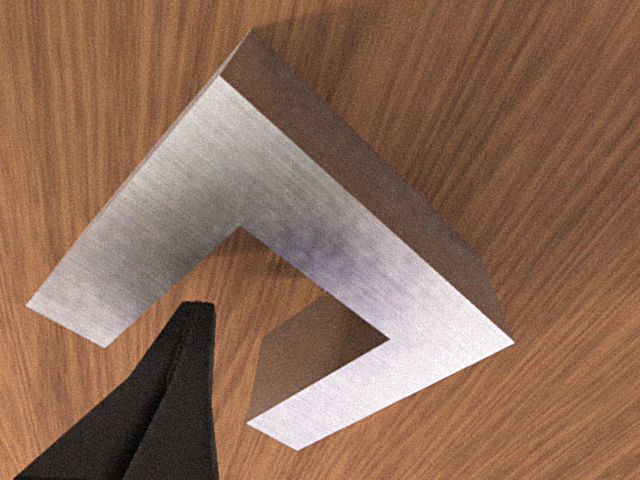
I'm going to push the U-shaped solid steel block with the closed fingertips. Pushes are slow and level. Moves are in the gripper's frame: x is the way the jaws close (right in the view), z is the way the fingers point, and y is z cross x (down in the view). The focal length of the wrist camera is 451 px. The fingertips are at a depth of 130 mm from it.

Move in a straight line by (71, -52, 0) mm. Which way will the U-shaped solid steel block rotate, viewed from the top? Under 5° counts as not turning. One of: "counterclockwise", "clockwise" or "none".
none
